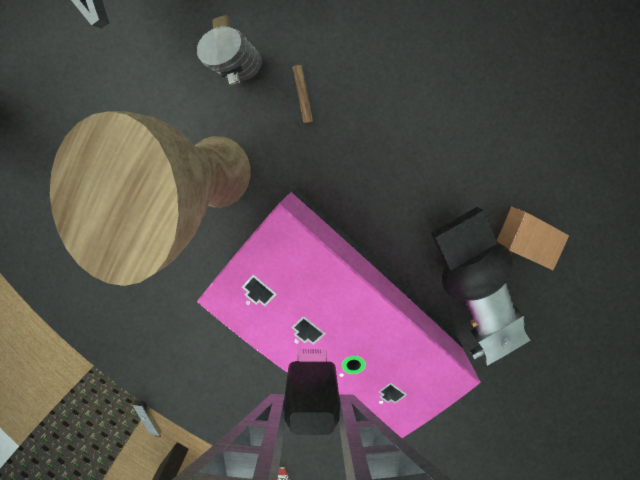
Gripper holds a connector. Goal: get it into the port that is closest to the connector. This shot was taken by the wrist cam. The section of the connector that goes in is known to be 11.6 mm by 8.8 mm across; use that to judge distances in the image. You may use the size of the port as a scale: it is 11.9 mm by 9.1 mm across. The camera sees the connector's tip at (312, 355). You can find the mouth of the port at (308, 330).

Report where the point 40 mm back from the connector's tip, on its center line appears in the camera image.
(312, 417)

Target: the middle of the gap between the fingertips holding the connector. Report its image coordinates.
(312, 407)

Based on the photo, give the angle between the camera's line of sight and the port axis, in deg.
33°

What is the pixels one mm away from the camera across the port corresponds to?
1.8

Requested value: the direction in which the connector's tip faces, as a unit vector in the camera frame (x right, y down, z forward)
[-0.02, -0.17, 0.98]

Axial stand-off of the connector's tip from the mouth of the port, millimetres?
17 mm

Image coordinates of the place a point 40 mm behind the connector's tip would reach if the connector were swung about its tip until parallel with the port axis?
(302, 426)

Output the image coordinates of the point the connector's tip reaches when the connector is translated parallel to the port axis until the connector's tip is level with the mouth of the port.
(314, 334)

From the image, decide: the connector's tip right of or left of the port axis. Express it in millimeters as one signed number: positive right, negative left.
3

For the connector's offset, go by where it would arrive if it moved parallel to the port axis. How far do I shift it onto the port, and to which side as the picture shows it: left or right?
3 mm to the left

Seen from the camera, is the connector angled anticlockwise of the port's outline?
Yes

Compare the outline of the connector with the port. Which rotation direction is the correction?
Clockwise

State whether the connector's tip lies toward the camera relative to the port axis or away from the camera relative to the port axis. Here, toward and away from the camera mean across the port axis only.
Away

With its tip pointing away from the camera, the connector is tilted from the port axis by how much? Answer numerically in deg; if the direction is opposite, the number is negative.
7

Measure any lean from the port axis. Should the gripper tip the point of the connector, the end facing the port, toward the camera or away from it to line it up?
Toward the camera

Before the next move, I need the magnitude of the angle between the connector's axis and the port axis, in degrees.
8°
